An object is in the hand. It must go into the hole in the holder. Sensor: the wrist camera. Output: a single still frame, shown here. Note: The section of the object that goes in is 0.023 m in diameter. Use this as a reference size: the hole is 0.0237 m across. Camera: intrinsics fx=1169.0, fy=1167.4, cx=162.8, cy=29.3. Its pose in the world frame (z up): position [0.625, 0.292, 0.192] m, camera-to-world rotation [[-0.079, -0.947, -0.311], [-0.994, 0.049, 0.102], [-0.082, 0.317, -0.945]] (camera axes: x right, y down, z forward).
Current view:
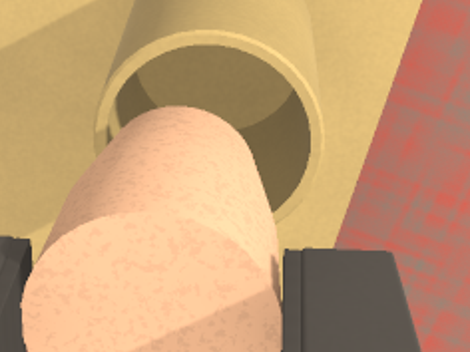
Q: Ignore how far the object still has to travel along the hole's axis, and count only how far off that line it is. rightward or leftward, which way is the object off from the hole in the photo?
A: leftward

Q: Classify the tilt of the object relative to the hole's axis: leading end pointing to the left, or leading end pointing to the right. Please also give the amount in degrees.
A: right, 1 deg

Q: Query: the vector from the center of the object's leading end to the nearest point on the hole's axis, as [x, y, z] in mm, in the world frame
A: [3.9, -3.5, 0.0]

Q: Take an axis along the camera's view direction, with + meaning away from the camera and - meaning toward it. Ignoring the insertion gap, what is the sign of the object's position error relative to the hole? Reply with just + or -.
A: +

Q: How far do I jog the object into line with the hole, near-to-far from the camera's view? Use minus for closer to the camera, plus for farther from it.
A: -4.5 mm

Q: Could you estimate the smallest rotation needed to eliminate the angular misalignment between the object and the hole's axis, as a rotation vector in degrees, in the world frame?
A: [2, 2, 0]

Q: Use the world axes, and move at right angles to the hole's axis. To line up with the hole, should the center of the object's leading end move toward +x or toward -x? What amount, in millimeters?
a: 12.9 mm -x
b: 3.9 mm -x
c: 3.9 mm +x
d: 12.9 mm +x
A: c

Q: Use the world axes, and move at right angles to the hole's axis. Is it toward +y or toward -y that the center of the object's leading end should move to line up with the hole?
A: -y

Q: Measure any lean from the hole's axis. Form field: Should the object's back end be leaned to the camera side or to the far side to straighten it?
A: The back end should be leaned 2° to the camera side.

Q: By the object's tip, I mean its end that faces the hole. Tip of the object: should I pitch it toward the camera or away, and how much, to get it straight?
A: Away, 2°

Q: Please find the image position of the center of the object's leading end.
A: (180, 175)

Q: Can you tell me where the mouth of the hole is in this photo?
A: (207, 140)

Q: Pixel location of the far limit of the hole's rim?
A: (195, 231)

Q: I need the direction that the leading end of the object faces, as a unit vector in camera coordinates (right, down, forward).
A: [0.10, -0.35, 0.93]

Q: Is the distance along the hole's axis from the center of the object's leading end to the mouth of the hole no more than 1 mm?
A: yes

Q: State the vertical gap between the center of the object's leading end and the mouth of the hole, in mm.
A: 0.6 mm

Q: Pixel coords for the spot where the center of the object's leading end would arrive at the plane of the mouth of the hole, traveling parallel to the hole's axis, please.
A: (180, 173)
